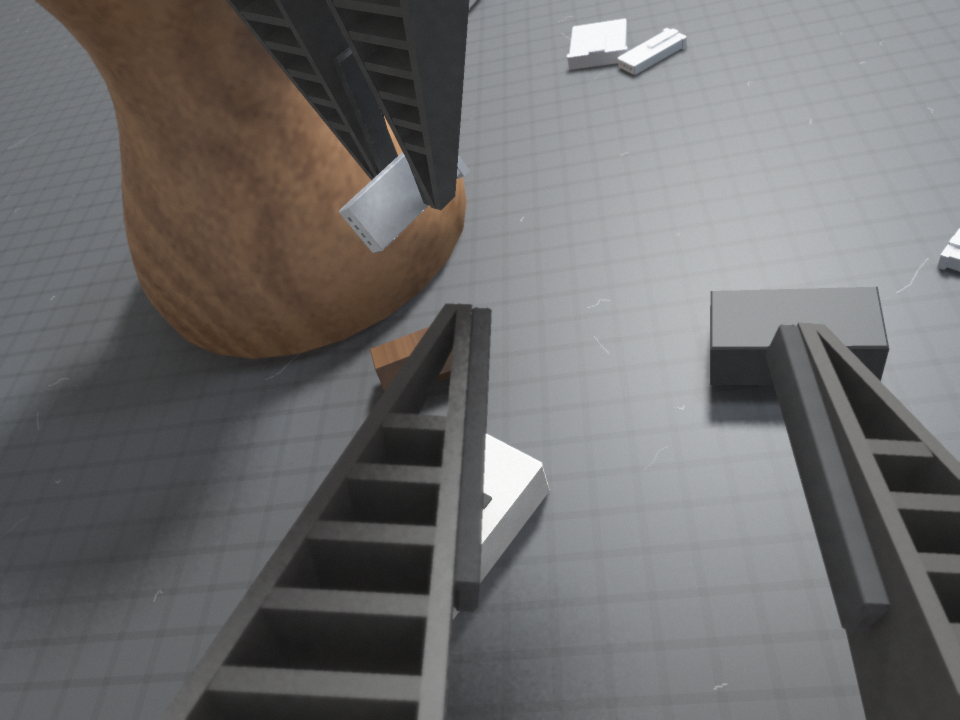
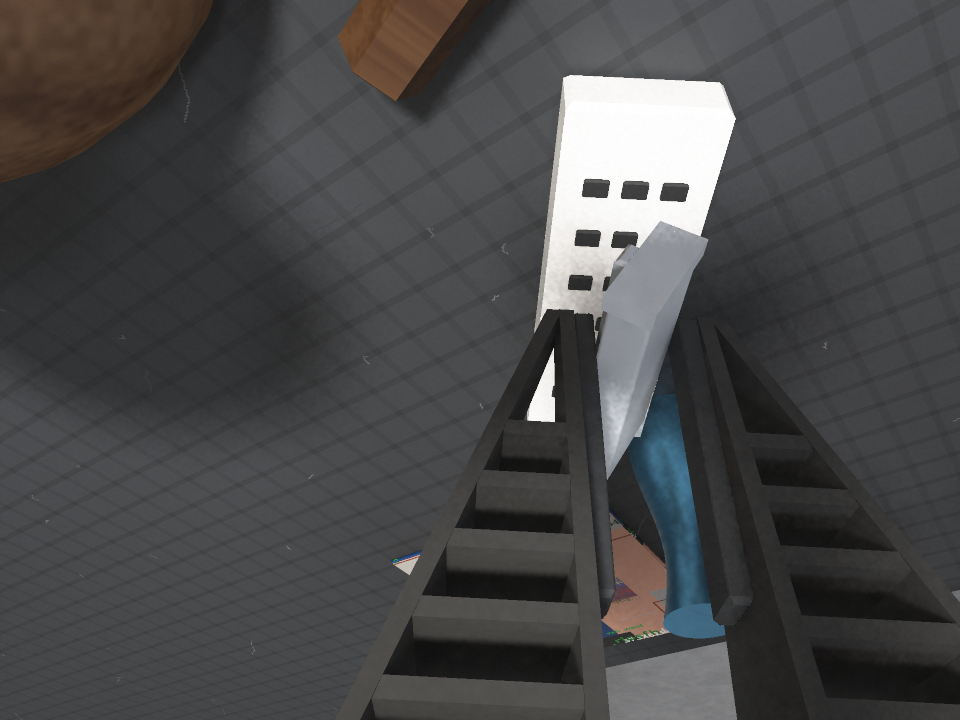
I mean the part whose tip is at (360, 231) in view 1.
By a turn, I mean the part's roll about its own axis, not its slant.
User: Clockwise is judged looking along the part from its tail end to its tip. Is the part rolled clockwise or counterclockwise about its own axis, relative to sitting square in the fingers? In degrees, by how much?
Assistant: clockwise, 30°
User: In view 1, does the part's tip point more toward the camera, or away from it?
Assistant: toward
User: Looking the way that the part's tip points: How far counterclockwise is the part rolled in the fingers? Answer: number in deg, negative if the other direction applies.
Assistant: -30
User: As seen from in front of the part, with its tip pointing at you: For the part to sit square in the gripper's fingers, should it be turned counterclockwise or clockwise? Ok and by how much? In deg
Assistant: clockwise, 30°
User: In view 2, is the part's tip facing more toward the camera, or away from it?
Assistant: away
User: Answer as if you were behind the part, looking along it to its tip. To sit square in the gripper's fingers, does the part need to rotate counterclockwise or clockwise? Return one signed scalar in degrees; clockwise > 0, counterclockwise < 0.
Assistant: -30
